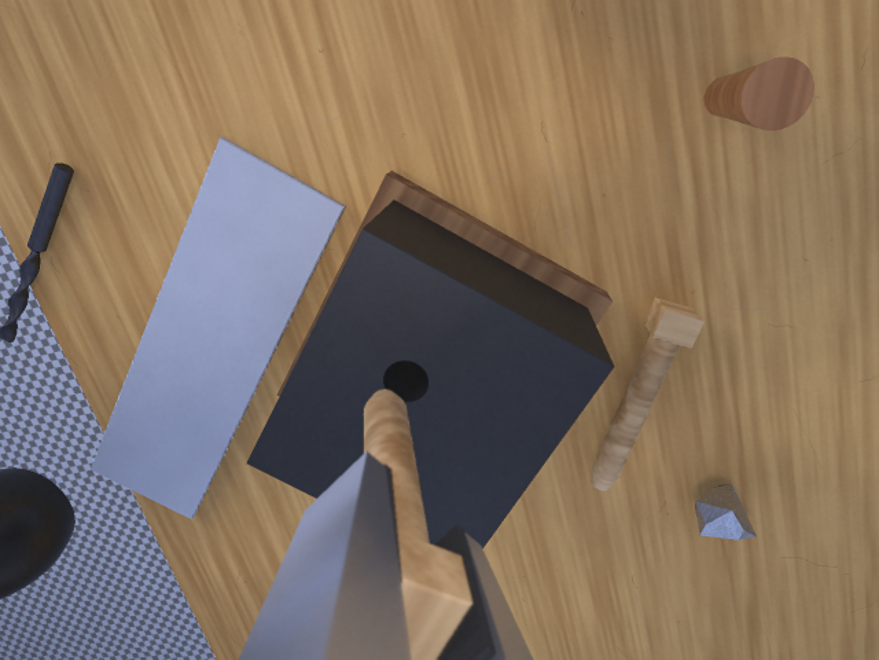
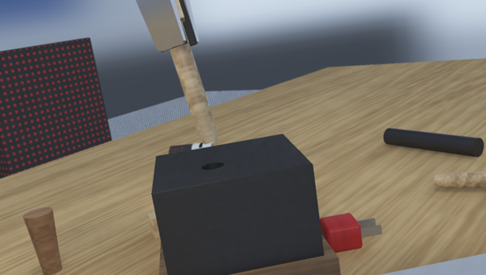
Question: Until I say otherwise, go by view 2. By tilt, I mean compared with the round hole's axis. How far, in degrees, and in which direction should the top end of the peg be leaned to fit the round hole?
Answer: 8° to the right
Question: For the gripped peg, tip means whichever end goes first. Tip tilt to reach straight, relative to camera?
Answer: 9° away from the camera.
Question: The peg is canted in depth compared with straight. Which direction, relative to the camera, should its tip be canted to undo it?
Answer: Away from the camera
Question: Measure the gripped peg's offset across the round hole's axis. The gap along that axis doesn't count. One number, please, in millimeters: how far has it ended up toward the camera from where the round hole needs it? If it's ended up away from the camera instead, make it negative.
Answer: +3.9 mm
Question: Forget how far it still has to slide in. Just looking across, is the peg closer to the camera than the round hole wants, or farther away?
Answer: closer
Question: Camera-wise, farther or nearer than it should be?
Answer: Nearer
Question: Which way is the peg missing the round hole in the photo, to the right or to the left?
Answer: It's missing it to the right.
